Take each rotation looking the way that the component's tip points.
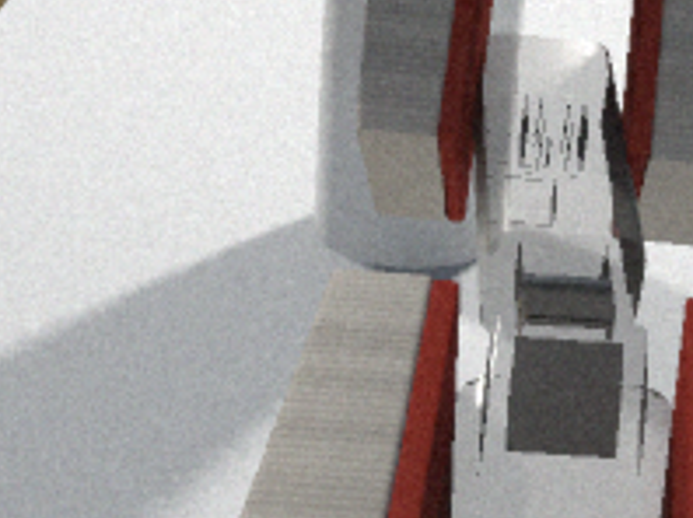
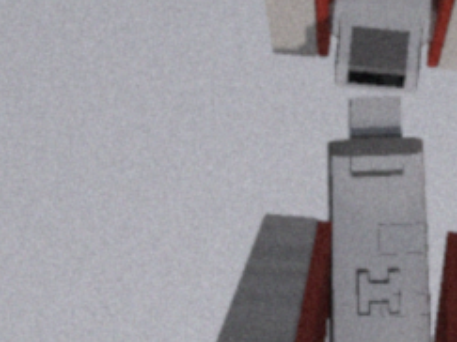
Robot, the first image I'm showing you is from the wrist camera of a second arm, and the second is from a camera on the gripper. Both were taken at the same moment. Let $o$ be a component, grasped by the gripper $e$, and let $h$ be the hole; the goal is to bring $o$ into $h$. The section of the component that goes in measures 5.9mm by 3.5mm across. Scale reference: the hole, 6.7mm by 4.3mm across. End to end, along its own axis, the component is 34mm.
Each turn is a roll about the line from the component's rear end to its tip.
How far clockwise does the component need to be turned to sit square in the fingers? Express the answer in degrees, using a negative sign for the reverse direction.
2

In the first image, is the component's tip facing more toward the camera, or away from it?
Toward
